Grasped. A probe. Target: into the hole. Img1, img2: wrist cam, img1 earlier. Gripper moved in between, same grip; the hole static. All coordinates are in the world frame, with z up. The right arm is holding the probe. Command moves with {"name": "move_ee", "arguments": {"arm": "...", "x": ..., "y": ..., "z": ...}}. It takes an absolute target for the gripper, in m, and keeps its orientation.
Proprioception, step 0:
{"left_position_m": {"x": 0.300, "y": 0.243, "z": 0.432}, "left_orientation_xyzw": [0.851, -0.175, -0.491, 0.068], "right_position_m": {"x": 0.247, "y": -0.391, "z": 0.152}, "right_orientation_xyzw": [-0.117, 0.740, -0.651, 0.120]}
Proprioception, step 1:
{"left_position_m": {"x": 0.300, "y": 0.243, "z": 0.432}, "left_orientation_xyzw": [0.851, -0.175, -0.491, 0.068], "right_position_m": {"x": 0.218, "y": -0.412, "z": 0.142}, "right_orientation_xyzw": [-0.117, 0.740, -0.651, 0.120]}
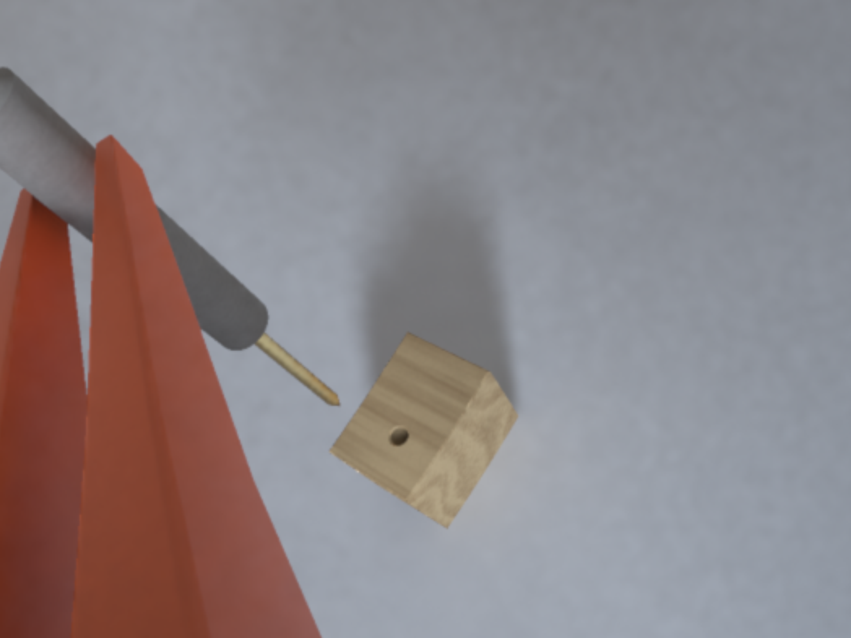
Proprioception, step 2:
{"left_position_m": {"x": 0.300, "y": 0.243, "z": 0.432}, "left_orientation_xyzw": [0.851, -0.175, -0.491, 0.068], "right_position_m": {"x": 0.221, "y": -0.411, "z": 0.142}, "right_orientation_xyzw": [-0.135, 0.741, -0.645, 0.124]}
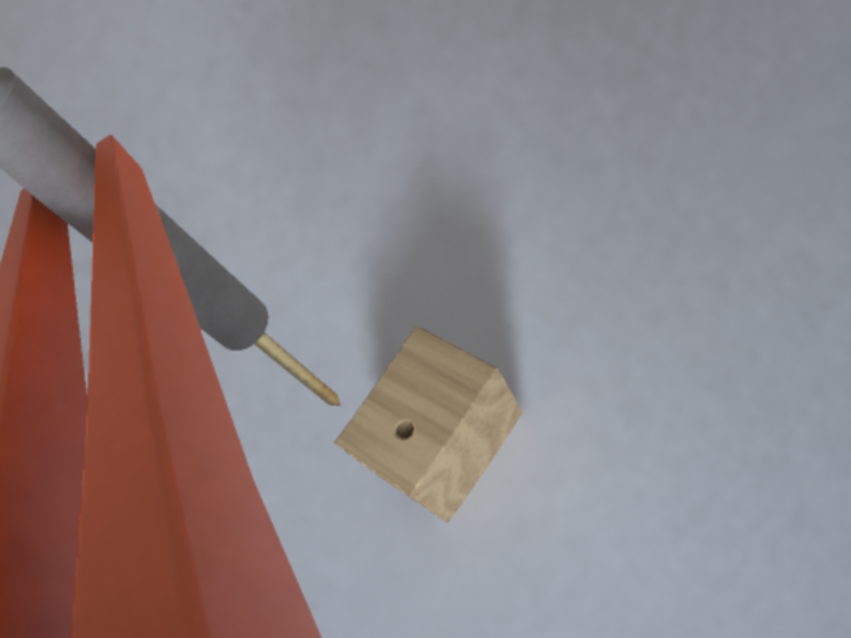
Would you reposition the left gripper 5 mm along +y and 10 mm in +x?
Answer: {"name": "move_ee", "arguments": {"arm": "left", "x": 0.310, "y": 0.248, "z": 0.432}}
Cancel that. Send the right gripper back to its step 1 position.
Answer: {"name": "move_ee", "arguments": {"arm": "right", "x": 0.218, "y": -0.412, "z": 0.142}}
